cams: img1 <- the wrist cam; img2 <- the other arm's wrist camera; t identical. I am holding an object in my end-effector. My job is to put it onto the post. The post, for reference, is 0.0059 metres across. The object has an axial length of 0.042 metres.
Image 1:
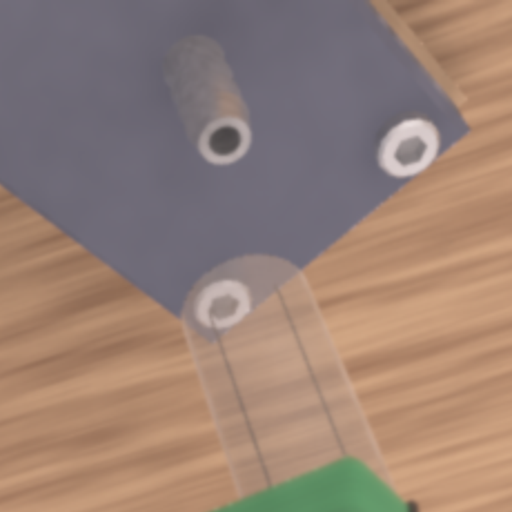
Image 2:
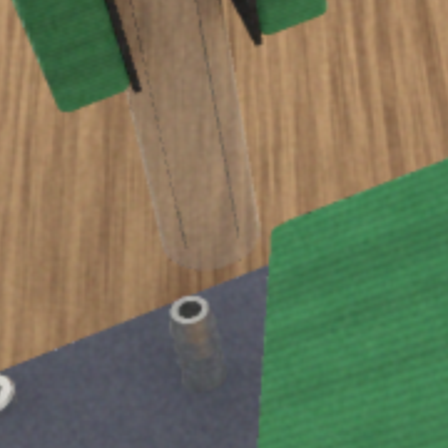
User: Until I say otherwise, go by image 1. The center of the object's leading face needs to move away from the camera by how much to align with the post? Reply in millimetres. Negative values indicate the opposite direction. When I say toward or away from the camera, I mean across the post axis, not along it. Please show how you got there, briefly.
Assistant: Image 1: leading end at (245, 306), post at (225, 141)
Image 2: leading end at (211, 236), post at (189, 309)
Let g be the gap along the axis, d the offset away from image 1's camera, and s the offset to the right in image 1
s ≈ -3.6 mm
In image 1 it looks 12.8 mm out along the axis: 0.59 g + 0.81 d + 0.02 s = 12.8
In image 2 it looks 7.5 mm out along the axis: 0.7 g - 0.12 d + 0.7 s = 7.5
Solving: g = 15.1 mm, d = 4.9 mm
So: -4.9
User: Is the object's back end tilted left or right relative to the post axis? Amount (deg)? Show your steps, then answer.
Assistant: Leading end at (245, 306)
10 mm back along its center line: (276, 387)
If it were straight, that would be at (276, 387)
The difference has a component of 0.0 px right
At about 12.55 px/mm, that's 0.0 / 12.55 = 0.0 mm
Its back end leans asin(0.0 / 10) = 0° that way
So: 0 degrees
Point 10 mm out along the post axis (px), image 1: (253, 210)
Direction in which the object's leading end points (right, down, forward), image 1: [-0.26, -0.78, 0.58]
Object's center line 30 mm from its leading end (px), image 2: (166, 14)
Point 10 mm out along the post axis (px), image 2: (176, 251)
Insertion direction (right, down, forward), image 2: [0.07, 0.70, 0.71]
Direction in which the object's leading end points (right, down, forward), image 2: [0.07, 0.70, 0.71]
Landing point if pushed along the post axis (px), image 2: (229, 326)
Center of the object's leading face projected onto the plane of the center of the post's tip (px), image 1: (204, 199)
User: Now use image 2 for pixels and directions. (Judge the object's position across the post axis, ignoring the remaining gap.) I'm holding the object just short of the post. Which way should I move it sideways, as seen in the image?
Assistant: Left.
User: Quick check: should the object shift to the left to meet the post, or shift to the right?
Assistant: It should shift to the left.
